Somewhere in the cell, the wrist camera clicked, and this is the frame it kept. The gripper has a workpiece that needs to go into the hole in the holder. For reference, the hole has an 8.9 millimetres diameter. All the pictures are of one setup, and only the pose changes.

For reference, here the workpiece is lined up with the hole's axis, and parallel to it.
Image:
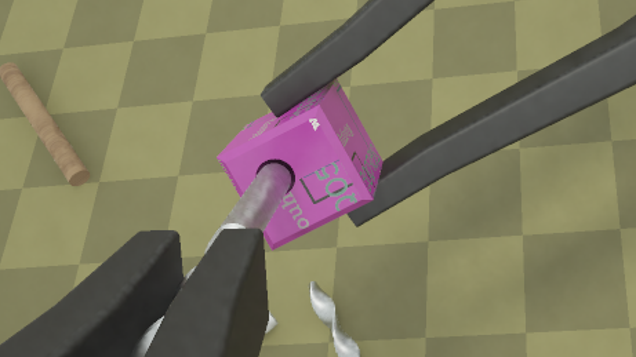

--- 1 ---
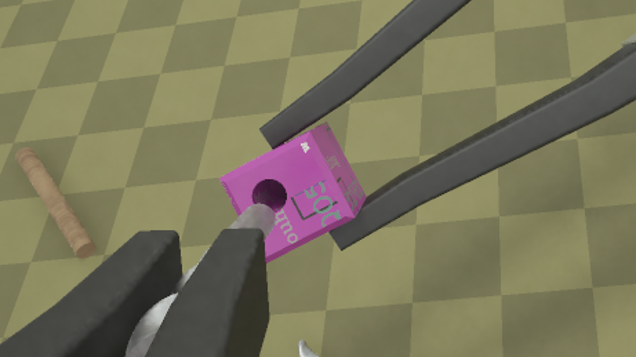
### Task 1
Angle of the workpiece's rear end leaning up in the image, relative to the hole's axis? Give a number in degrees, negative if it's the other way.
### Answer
0
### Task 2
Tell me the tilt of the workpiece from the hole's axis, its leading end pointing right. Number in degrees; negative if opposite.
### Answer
-4
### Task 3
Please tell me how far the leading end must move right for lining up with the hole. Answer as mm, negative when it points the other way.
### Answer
-3.5
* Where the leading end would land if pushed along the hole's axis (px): (283,198)
